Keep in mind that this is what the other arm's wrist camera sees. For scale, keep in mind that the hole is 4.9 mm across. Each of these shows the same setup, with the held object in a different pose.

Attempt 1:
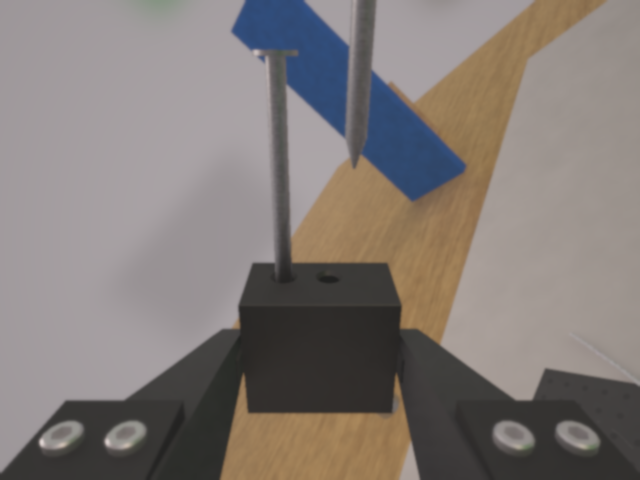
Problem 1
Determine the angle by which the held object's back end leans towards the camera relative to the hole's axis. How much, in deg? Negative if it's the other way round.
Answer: 7.0

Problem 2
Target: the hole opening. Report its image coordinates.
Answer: (329, 276)

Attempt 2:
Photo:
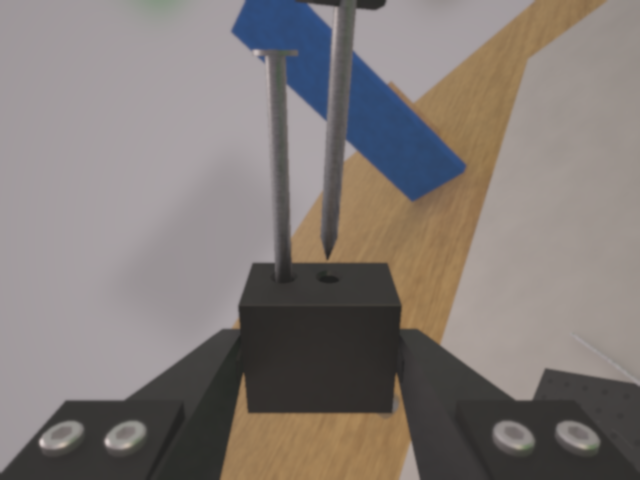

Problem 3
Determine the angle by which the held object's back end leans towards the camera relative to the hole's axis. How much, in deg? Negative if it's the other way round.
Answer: 3.9

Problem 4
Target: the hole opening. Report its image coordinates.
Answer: (329, 276)

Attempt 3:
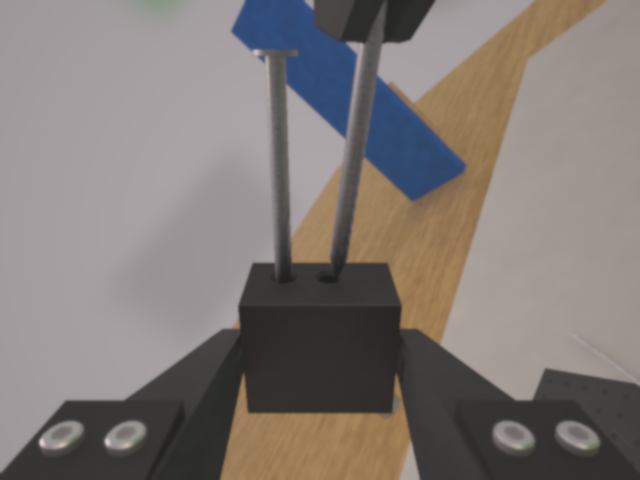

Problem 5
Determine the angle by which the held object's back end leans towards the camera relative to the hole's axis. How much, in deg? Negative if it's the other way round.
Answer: 8.3

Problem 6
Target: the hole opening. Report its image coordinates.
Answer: (329, 276)

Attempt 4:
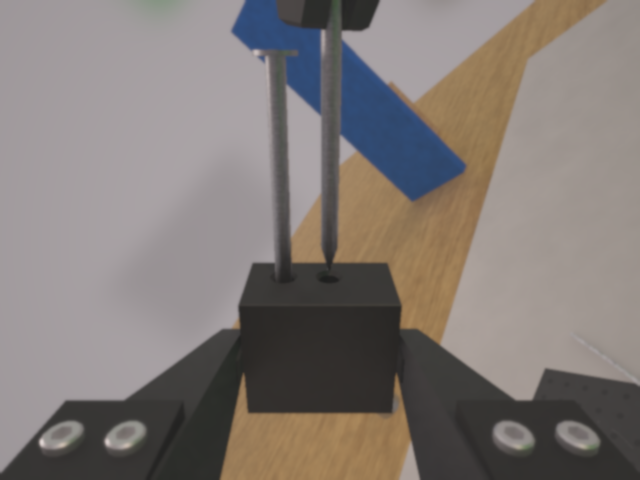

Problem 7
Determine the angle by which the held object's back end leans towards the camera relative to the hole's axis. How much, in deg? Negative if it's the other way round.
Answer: 0.0

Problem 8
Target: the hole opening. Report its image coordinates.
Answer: (329, 276)

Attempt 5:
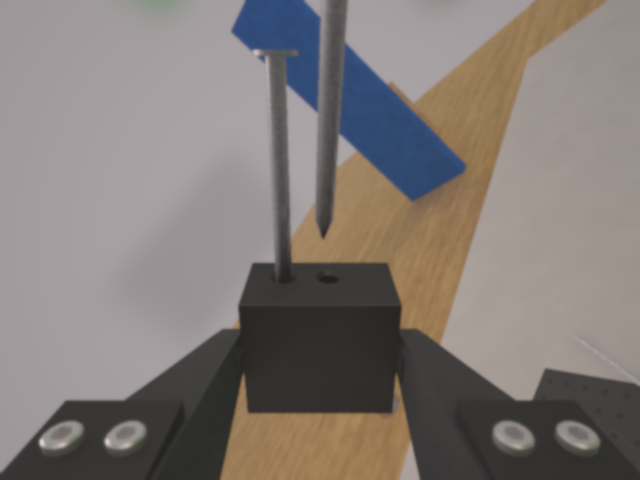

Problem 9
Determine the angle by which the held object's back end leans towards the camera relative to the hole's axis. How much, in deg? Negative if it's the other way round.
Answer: 19.2

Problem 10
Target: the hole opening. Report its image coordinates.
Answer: (329, 276)

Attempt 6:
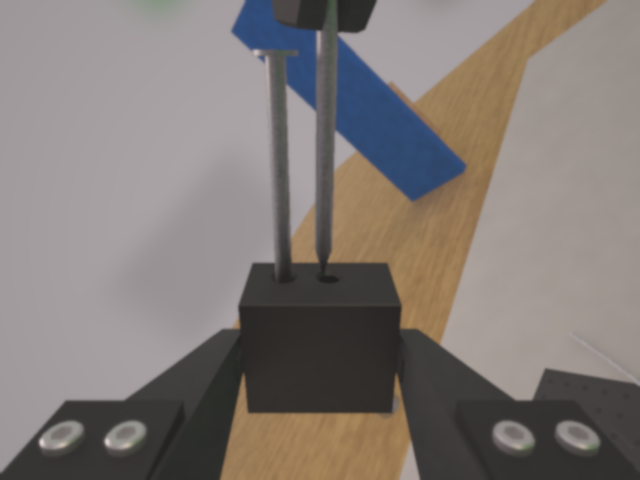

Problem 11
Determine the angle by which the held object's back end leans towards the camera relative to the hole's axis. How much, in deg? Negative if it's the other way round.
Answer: -0.6

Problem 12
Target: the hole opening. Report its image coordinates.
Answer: (329, 276)

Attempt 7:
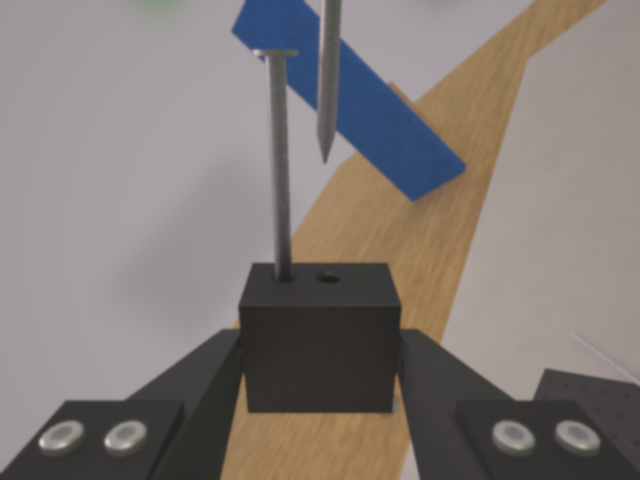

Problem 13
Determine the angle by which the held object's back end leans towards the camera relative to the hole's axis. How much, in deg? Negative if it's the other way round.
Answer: -5.0

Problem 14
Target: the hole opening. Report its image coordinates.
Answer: (329, 276)

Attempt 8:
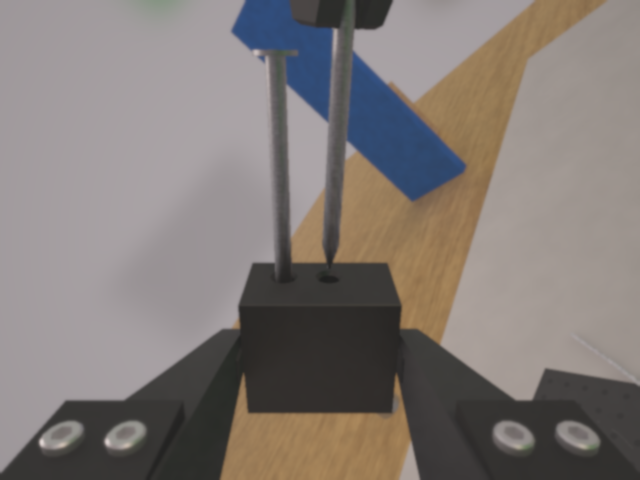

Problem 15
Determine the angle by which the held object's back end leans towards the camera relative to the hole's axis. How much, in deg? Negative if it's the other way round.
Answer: -0.6

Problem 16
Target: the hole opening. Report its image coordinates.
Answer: (329, 276)
